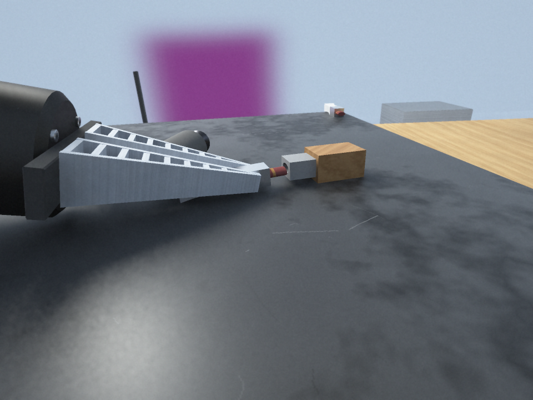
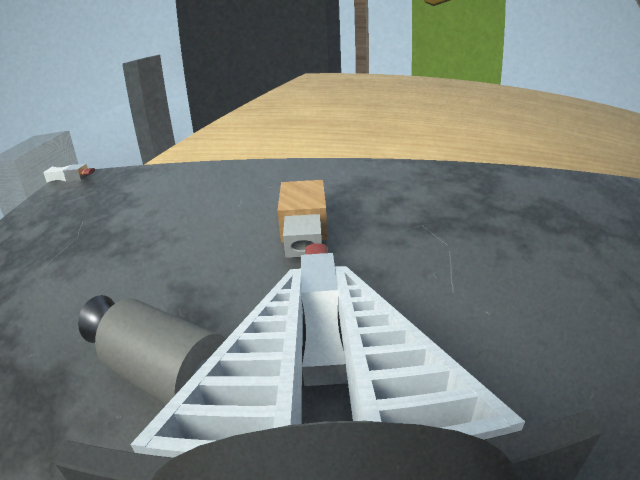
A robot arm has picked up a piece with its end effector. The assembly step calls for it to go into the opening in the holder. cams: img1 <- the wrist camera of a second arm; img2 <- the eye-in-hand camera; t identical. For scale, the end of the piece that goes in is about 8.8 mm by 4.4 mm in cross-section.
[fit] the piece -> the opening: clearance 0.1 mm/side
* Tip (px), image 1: (284, 170)
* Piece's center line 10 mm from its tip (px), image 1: (267, 173)
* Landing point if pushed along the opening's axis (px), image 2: (316, 244)
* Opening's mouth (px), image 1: (285, 167)
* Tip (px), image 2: (316, 247)
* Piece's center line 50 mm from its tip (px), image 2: (323, 354)
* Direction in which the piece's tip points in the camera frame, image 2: [-0.05, -0.59, 0.81]
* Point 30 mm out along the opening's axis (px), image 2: (303, 297)
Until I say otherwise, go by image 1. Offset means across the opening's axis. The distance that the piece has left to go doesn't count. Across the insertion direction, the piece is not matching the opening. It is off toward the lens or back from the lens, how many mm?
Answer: Toward the lens, 5 mm.
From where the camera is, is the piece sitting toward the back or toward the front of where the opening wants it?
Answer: front
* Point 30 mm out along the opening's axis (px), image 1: (233, 174)
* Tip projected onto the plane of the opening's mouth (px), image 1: (288, 170)
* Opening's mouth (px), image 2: (302, 245)
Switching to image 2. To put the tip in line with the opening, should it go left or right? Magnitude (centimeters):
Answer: Left, 0.5 cm
